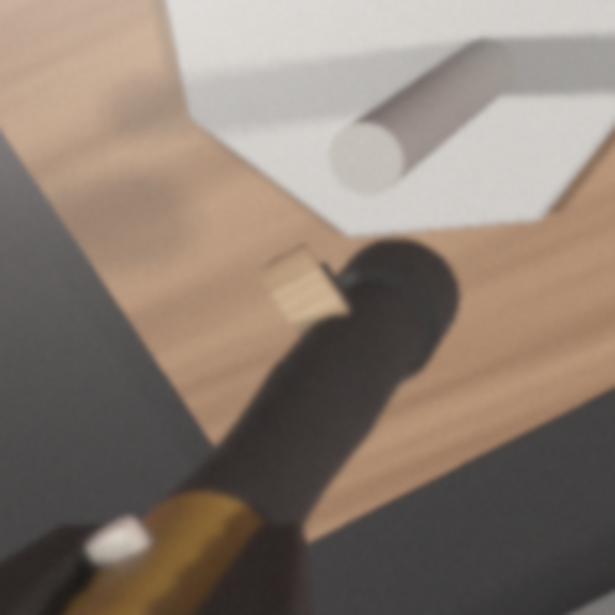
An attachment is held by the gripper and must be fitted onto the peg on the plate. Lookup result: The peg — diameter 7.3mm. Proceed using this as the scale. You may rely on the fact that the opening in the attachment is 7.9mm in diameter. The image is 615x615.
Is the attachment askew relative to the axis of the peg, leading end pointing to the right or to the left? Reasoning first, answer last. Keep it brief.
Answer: Leading end at (400, 293)
50 mm back along its center line: (209, 553)
If it were straight, that would be at (150, 549)
The difference has a component of 57.7 px to the right
At about 14.48 px/mm, that's 57.7 / 14.48 = 4.0 mm
Its tail end leans asin(4.0 / 50) = 5° that way, so its leading end points to the left
Final answer: left
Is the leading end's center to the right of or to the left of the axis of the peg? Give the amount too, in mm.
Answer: 4.0 mm right
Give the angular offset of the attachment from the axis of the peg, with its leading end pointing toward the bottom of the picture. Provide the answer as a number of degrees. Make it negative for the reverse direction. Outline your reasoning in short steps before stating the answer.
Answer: Leading end at (400, 293)
50 mm back along its center line: (209, 553)
If it were straight, that would be at (150, 549)
The difference has a component of 3.7 px toward the bottom of the picture
At about 13.52 px/mm, that's 3.7 / 13.52 = 0.3 mm
Its tail end leans asin(0.3 / 50) = 0° that way
Final answer: 0
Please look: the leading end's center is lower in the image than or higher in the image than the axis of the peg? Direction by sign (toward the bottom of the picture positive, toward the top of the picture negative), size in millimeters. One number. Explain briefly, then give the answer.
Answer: Leading end at (400, 293), peg at (365, 159)
Gap along the axis ≈ 4.2 mm
Pushed straight on, it lands at (414, 278)
Its miss has a component of 119.0 px toward the bottom of the picture
Scale that way ≈ 9.86 px/mm
Offset = 119.0 / 9.86 = 12.1 mm
Final answer: 12.1
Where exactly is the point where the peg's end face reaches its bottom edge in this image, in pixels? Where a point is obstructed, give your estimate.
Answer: (368, 195)
